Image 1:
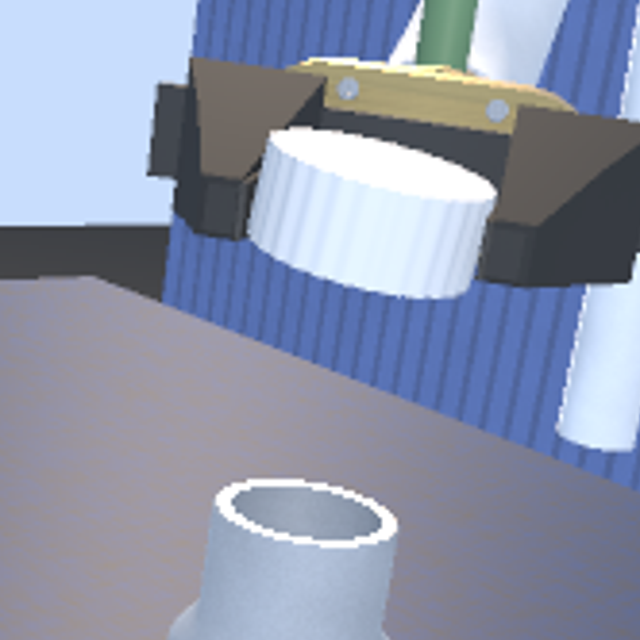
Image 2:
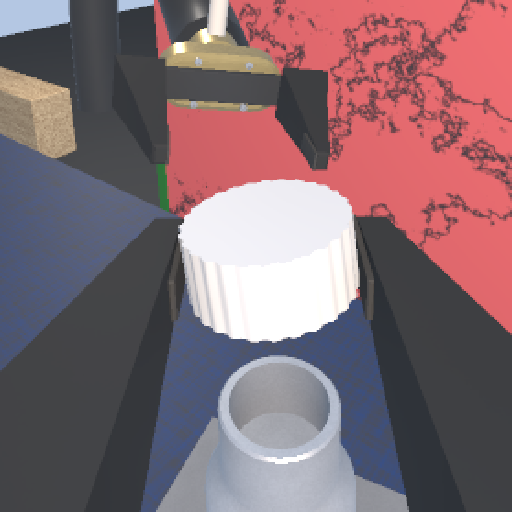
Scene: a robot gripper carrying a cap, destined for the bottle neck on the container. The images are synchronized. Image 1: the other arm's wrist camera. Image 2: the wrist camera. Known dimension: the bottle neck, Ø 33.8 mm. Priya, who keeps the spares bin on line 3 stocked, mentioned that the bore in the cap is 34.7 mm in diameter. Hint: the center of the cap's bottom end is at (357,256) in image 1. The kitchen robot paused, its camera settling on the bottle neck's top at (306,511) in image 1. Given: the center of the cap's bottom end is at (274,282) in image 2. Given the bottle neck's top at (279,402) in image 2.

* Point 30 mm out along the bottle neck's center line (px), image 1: (331,350)
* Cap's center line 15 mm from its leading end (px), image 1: (380,173)
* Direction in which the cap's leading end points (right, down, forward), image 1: [-0.22, 0.88, 0.41]
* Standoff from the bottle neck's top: 45 mm
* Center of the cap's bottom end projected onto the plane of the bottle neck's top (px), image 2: (276,431)
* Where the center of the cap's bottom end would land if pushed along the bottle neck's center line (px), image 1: (319,497)
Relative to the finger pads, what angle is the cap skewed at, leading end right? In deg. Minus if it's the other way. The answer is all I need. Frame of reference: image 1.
-6
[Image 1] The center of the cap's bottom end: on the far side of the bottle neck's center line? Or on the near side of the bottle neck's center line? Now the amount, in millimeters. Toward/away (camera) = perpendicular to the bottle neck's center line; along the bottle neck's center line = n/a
Far side, 9 mm
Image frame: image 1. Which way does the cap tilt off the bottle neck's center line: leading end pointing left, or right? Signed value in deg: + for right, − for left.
-6
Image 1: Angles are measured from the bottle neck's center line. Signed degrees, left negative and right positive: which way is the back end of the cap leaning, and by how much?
+6°
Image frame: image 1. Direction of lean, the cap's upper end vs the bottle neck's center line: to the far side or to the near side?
Near side
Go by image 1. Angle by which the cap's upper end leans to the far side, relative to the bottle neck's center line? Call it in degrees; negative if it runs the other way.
-5
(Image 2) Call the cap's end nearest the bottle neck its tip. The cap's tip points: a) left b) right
b
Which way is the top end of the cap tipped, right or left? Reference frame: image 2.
It's tipped left.
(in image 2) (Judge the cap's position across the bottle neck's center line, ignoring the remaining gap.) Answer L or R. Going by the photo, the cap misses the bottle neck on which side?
L
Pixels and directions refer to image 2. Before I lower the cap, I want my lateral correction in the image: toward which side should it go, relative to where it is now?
The right.
